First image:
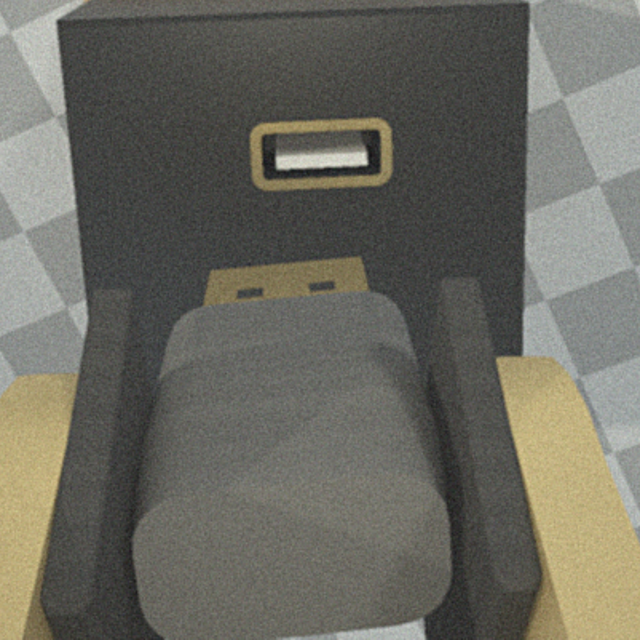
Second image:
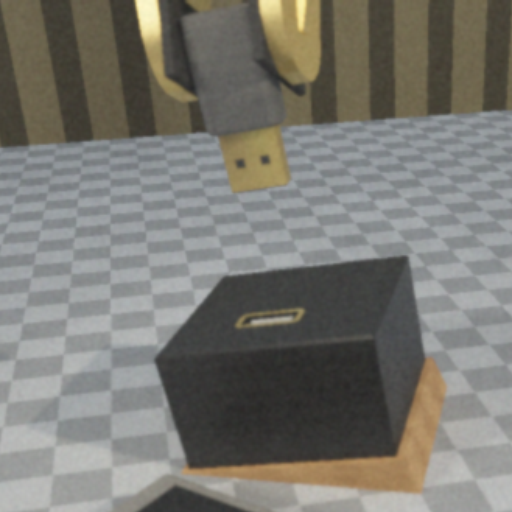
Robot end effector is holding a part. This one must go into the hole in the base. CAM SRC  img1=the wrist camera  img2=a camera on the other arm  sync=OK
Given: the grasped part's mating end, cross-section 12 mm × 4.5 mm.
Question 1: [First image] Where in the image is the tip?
(288,289)

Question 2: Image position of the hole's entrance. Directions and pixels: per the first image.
(321,154)

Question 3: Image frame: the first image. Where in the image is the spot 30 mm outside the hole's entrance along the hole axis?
(338,256)

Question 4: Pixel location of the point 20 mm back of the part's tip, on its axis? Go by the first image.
(291,415)

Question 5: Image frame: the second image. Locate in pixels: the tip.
(262,186)

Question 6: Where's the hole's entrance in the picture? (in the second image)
(270,318)

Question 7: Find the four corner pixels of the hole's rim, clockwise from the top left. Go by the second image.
(246,316), (300,310), (294,320), (239,325)

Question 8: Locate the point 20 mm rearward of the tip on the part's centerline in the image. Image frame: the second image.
(237,85)

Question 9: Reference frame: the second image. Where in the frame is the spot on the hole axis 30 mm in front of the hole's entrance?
(236,181)

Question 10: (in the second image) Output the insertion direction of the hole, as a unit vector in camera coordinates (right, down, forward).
[0.18, 0.85, 0.50]

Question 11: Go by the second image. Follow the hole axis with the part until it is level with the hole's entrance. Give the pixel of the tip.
(291,310)

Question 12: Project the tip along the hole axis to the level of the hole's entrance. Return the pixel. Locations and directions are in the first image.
(285,188)

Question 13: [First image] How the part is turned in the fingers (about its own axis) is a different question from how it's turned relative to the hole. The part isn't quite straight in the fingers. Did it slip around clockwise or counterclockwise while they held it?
It slipped around counterclockwise, 4 degrees.

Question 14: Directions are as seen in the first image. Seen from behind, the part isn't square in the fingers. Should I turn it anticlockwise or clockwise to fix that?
clockwise

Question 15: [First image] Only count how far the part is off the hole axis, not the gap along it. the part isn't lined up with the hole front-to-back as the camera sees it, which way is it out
back, away from the camera

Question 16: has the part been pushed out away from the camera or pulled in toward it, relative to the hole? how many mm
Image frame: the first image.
pushed out away from the camera, 3.3 mm

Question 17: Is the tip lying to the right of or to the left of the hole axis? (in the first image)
left

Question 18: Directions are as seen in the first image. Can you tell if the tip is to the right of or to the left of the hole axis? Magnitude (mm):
4.1 mm left

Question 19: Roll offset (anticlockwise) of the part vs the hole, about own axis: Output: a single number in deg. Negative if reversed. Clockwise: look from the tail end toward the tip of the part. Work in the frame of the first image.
3

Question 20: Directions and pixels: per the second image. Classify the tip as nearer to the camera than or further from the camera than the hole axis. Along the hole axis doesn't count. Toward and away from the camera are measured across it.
further

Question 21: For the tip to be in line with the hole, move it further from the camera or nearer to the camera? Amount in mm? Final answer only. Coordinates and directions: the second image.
1.9 mm nearer
